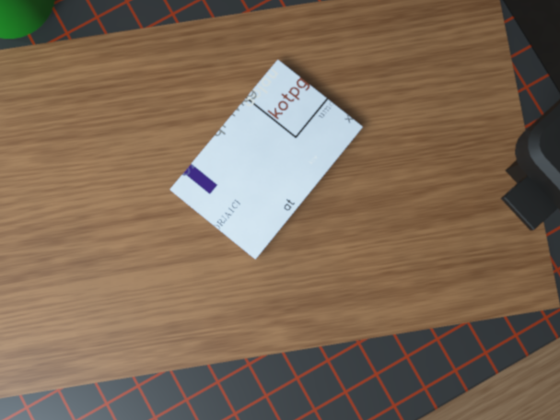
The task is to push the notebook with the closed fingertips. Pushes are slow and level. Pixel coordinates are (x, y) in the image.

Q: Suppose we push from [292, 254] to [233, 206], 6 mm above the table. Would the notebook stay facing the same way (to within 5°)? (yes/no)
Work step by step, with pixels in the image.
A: In the image, it goes mostly left.
The center of mass is at [266, 159].
The push's line passes below the center of mass.
Pushing left, below the center of mass, turns it clockwise.
Answer: no
